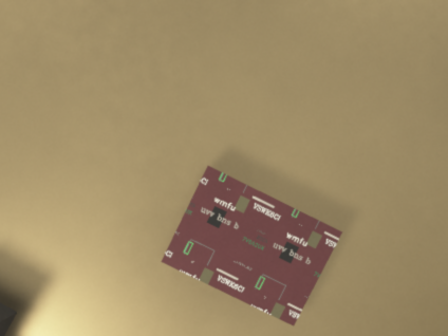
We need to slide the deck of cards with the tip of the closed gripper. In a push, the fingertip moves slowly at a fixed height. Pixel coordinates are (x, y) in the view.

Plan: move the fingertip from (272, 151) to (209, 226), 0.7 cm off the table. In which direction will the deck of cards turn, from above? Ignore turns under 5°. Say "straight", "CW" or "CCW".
CCW
